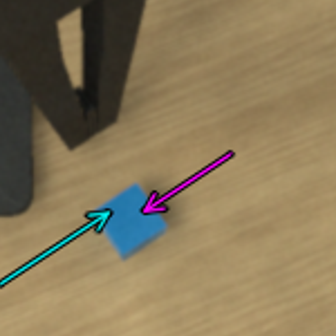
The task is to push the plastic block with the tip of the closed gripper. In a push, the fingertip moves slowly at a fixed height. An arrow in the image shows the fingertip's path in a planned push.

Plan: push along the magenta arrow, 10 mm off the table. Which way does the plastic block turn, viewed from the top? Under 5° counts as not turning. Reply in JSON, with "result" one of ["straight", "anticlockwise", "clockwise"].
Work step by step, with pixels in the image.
The push goes from (230, 154) to (144, 211).
In the image, it goes mostly left.
The center of mass is at (129, 222).
The push's line passes through the center of mass.
Pushing left, through the center of mass, slides it with almost no turn.
Answer: {"result": "straight"}
